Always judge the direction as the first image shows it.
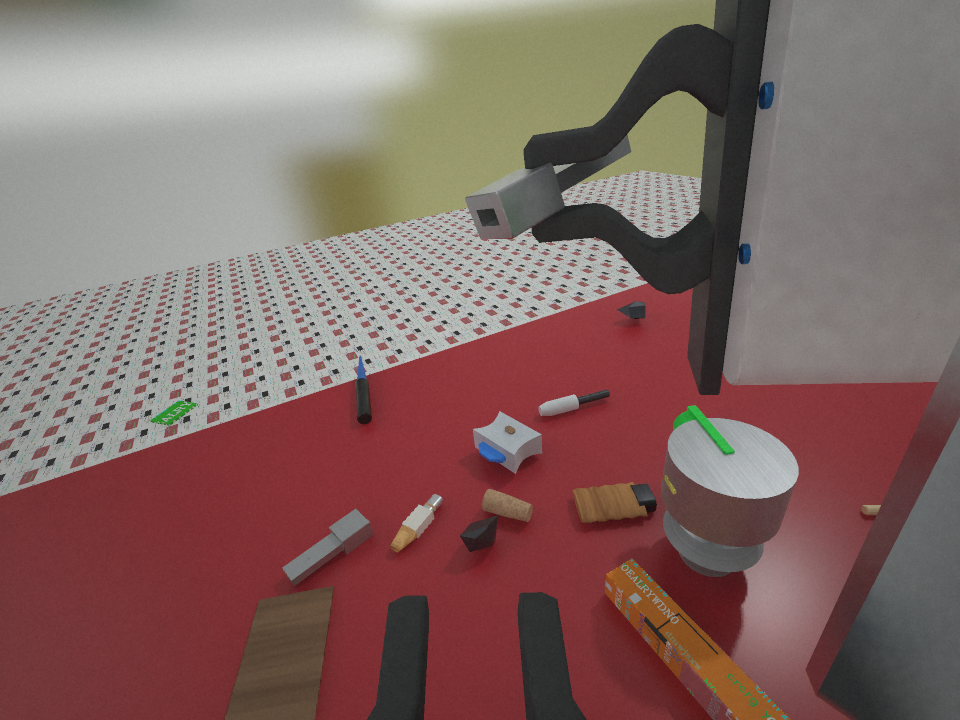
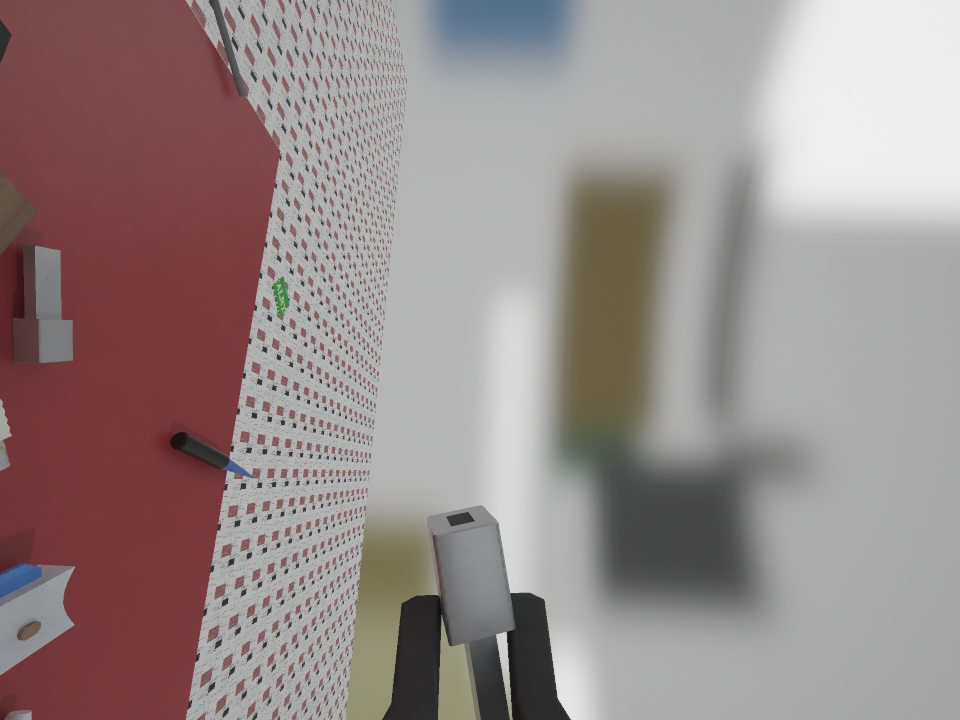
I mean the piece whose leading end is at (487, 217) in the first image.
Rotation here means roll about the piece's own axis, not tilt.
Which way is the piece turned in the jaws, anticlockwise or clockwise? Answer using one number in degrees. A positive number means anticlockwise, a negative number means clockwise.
9
